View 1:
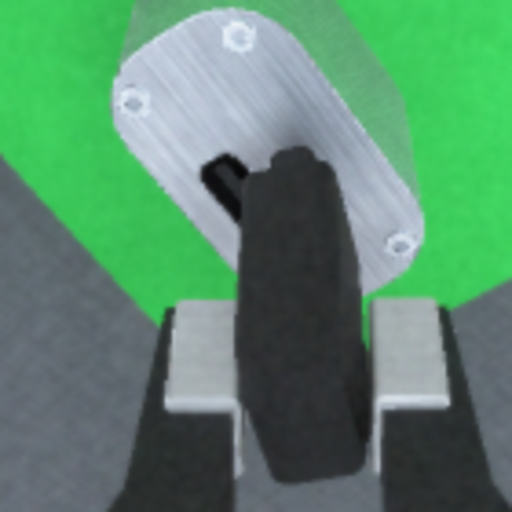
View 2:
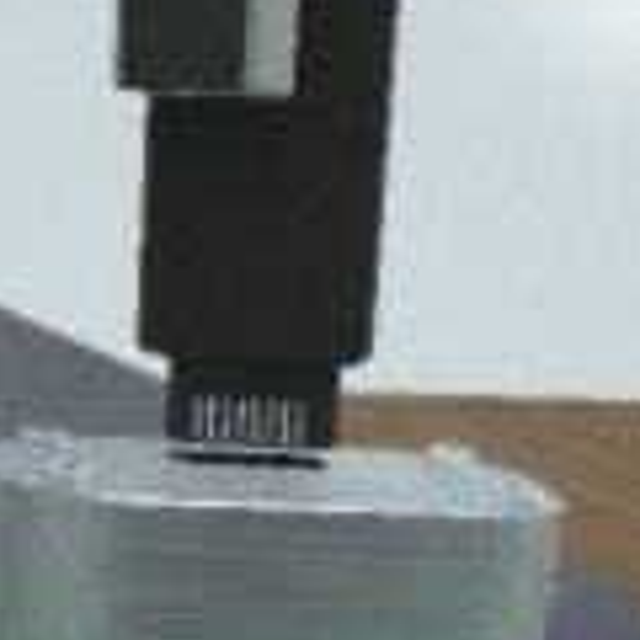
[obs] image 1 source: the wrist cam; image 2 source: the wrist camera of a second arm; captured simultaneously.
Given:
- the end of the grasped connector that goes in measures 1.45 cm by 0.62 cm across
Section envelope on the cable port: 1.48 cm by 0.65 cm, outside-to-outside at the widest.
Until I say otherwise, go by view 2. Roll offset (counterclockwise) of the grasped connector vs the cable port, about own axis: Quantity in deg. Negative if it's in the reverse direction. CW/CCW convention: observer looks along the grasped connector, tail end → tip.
-21
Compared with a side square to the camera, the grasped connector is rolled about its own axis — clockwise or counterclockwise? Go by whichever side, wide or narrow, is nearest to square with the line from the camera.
Clockwise
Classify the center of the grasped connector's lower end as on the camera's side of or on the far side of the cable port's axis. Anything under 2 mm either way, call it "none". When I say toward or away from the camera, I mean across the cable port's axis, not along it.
Camera's side
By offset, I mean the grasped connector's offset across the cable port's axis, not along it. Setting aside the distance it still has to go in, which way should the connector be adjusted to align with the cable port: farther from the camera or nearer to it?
Farther
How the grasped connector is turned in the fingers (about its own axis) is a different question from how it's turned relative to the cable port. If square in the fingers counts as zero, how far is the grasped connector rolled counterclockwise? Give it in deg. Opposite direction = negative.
13
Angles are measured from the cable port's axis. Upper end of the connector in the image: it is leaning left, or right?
left
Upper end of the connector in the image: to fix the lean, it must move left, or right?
right
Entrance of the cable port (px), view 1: (242, 197)
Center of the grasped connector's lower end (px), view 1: (302, 191)
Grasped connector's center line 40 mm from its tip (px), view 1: (303, 398)
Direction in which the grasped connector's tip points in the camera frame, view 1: [-0.02, -0.56, 0.83]
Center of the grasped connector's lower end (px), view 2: (250, 442)
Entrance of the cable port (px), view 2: (246, 459)
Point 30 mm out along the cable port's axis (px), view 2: (280, 112)
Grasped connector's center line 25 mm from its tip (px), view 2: (268, 137)
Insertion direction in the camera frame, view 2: [-0.08, 0.95, 0.29]
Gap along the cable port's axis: 3.0 mm
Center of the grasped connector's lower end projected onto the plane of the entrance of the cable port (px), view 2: (247, 477)
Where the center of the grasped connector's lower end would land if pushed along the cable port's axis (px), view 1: (301, 179)
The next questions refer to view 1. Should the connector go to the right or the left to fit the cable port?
It should go to the left.
